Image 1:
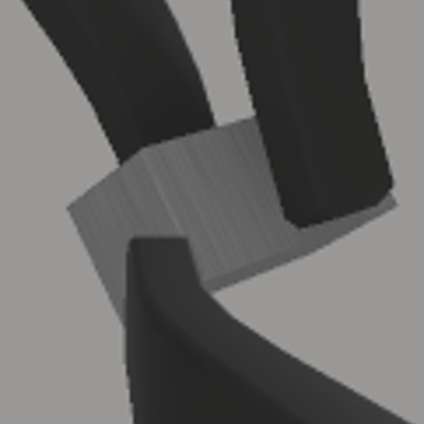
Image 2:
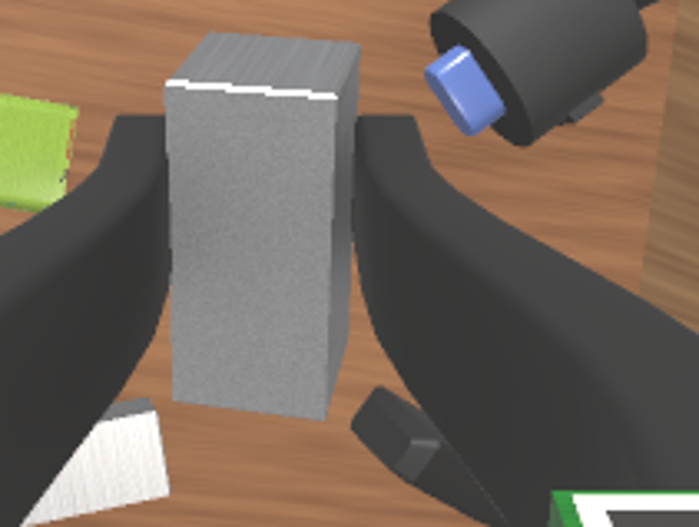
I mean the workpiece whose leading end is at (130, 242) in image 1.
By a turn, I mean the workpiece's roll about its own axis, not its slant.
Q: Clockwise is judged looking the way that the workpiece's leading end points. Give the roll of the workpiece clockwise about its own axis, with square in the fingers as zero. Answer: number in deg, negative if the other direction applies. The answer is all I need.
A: 12
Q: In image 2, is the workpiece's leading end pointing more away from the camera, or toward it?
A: Away
